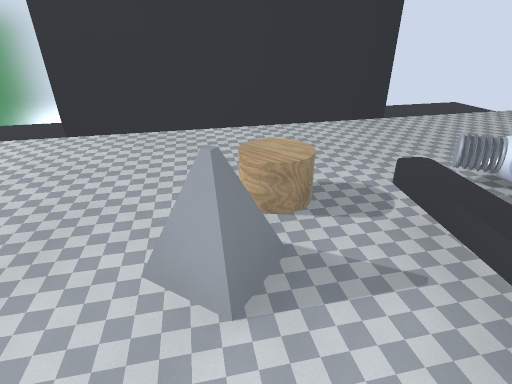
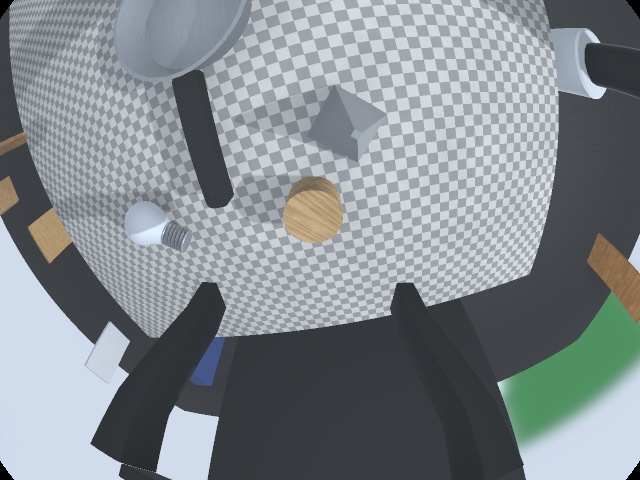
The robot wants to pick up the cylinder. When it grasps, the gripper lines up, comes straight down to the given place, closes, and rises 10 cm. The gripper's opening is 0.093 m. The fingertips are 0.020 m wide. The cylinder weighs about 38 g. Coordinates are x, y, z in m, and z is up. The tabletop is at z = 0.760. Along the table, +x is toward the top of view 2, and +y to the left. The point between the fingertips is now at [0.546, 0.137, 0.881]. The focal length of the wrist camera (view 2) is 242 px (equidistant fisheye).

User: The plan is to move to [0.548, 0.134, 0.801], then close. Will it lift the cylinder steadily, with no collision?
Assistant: No.
